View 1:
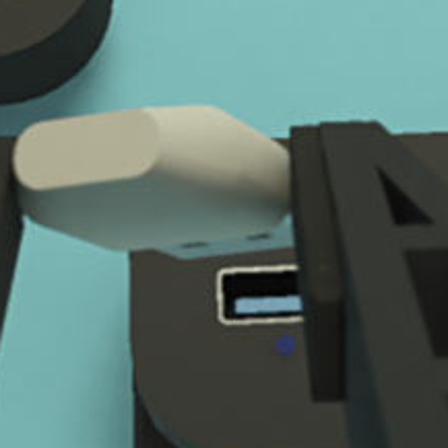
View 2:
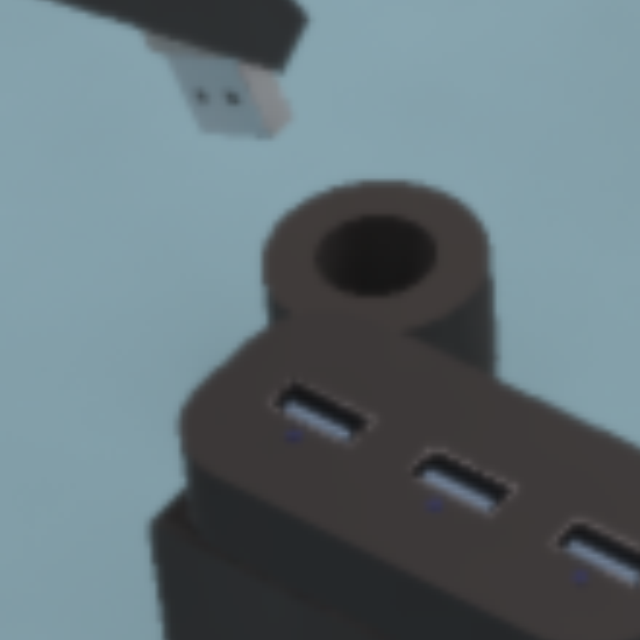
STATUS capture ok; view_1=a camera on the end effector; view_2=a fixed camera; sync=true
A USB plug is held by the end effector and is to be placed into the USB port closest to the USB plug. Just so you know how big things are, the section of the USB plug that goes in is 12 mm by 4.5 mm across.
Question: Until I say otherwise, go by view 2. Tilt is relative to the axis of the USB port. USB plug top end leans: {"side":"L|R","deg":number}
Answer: {"side":"L","deg":17}
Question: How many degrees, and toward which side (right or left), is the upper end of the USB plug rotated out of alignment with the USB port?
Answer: 17° to the left
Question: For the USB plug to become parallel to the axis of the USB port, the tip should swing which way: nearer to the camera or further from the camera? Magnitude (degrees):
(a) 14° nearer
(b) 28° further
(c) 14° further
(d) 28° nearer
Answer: c
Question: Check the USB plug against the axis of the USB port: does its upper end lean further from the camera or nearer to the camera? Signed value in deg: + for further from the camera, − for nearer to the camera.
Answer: 14
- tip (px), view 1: (251, 223)
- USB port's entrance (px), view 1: (282, 294)
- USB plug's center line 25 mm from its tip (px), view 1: (114, 161)
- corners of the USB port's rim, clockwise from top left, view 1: (220, 272), (342, 267), (344, 315), (222, 321)
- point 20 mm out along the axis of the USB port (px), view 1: (287, 252)
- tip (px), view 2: (248, 126)
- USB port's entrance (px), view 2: (321, 411)
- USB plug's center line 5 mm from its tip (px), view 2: (231, 90)
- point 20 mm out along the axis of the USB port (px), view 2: (308, 290)
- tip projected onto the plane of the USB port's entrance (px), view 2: (282, 414)
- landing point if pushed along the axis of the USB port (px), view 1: (247, 325)
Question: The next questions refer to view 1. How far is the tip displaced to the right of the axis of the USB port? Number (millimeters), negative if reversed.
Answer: -3.5
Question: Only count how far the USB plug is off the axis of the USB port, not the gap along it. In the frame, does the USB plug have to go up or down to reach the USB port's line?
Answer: It has to go up in the frame.
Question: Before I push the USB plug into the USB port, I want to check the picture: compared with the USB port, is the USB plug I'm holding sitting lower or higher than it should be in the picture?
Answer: lower
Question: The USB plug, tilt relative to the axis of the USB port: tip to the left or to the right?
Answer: right
